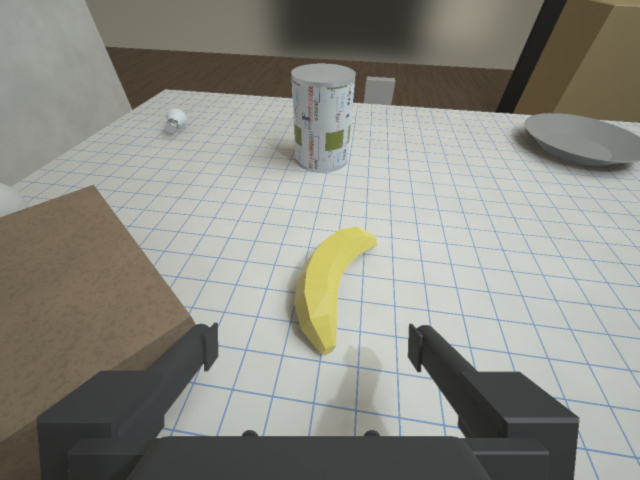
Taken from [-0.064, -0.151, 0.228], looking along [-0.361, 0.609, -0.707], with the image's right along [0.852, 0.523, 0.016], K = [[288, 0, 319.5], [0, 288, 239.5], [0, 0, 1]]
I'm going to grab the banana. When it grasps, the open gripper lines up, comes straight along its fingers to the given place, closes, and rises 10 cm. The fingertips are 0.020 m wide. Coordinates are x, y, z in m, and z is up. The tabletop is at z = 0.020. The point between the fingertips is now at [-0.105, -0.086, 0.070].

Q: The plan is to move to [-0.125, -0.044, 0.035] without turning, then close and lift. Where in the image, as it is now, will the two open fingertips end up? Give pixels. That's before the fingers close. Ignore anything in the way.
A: [250, 303] and [391, 304]

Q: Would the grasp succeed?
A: Yes.
